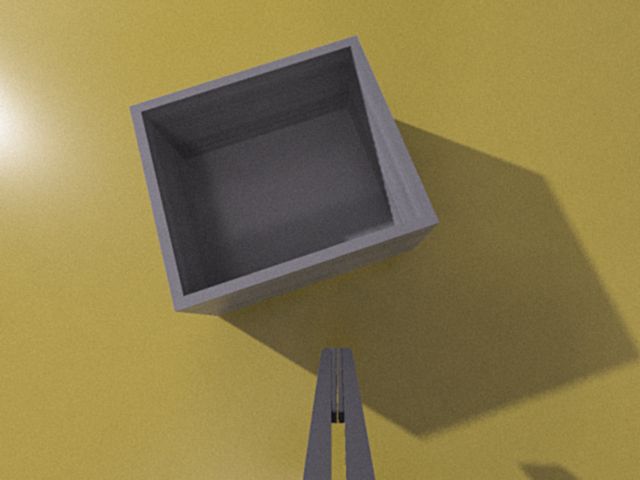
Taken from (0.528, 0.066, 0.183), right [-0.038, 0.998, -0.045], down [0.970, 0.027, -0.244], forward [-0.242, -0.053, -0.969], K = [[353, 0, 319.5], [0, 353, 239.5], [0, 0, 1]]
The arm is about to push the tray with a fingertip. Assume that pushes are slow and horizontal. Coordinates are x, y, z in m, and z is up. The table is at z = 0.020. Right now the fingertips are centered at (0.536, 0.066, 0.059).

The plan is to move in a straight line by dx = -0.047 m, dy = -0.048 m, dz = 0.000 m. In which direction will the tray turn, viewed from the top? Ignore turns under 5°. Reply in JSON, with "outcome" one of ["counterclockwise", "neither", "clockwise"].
{"outcome": "clockwise"}
